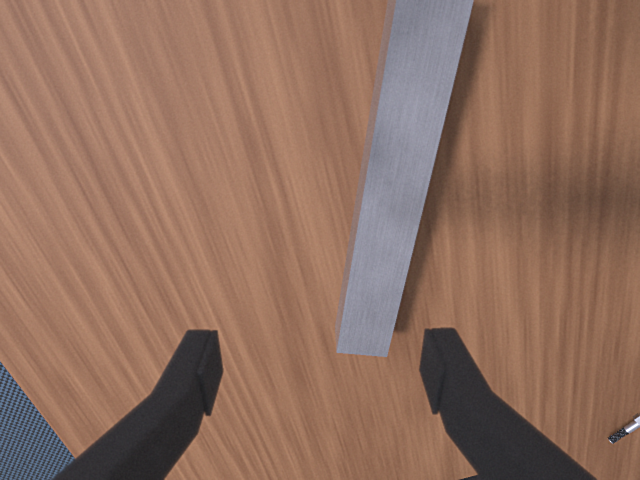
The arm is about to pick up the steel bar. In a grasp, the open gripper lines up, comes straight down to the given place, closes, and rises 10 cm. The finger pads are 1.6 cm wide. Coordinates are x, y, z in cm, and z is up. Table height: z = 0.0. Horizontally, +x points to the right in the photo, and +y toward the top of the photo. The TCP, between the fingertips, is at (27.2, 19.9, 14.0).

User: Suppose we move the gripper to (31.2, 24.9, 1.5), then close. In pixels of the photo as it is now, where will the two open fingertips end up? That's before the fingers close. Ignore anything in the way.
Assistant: (337, 112) and (453, 111)

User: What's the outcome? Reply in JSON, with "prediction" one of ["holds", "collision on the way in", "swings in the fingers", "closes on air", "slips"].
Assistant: {"prediction": "swings in the fingers"}
